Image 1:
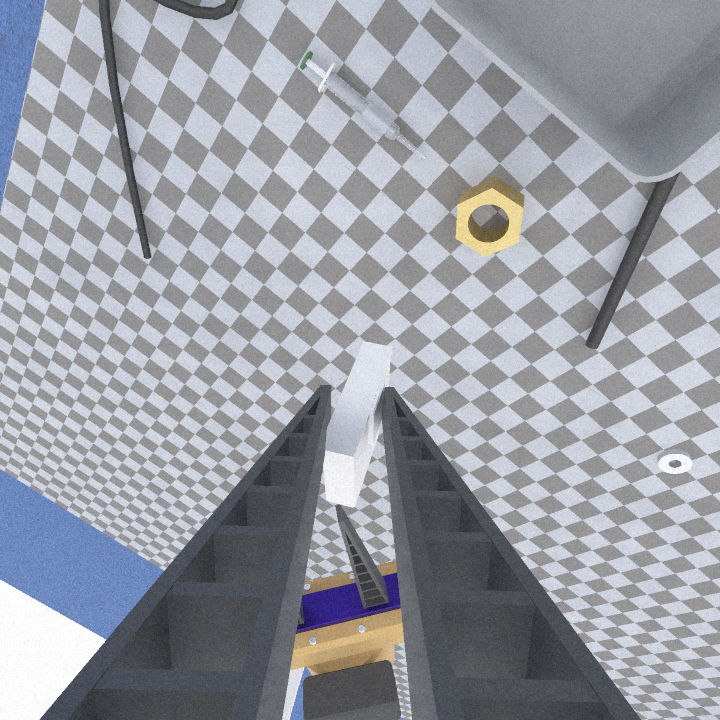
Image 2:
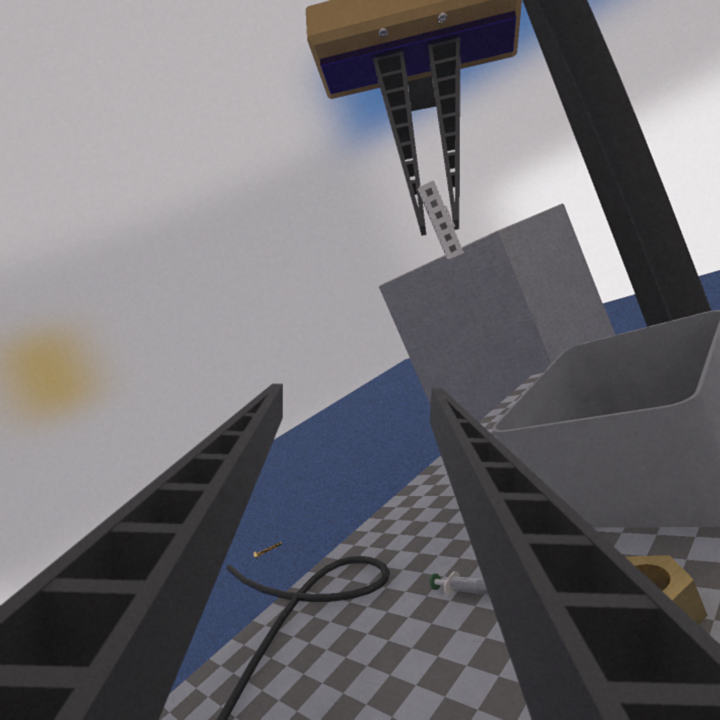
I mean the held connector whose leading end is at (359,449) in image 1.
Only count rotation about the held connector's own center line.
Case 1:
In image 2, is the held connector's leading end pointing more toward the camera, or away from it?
toward
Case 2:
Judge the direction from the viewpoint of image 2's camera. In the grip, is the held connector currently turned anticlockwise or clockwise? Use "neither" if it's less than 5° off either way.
anticlockwise
